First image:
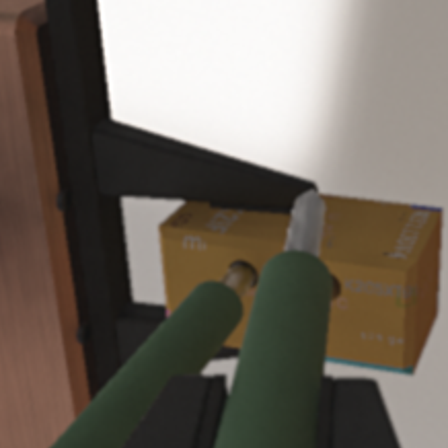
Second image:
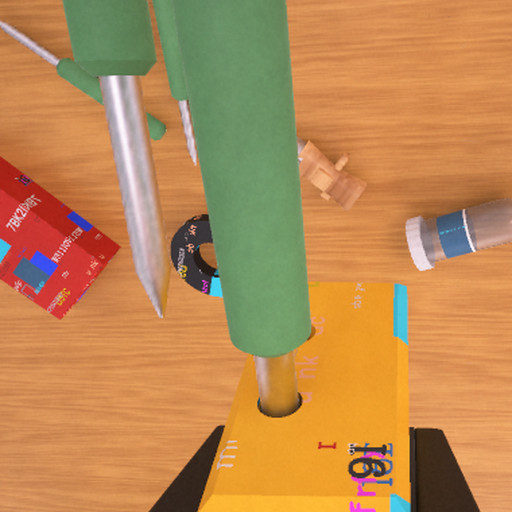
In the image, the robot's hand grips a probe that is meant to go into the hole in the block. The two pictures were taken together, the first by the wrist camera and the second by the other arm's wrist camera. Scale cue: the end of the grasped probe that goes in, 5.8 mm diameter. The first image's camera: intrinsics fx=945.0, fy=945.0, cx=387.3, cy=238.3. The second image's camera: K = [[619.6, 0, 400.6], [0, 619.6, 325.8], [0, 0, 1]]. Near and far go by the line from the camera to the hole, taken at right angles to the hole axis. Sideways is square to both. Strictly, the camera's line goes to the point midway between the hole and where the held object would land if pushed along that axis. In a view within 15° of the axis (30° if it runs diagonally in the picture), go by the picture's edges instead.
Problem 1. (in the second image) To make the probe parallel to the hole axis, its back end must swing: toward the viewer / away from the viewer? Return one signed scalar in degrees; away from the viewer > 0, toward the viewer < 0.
-15
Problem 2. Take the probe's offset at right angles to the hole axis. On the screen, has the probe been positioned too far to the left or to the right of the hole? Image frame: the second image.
It has been positioned too far to the left.
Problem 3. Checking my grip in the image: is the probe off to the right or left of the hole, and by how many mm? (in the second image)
Left, 22 mm
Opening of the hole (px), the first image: (325, 286)
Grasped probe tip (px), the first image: (312, 191)
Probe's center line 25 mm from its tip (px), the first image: (303, 243)
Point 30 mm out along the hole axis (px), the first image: (274, 364)
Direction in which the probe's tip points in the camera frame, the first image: [-0.01, -0.40, 0.92]
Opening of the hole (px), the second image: (296, 331)
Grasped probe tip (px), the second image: (162, 317)
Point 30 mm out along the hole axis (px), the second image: (280, 170)
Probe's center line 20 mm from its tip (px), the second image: (141, 201)
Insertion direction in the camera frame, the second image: [-0.02, 0.81, 0.59]
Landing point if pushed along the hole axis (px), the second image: (166, 333)
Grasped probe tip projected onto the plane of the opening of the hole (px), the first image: (318, 184)
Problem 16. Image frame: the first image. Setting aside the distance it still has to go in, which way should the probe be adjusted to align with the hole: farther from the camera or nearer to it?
Farther
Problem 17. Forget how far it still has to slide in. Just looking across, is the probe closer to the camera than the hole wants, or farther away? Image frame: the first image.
closer
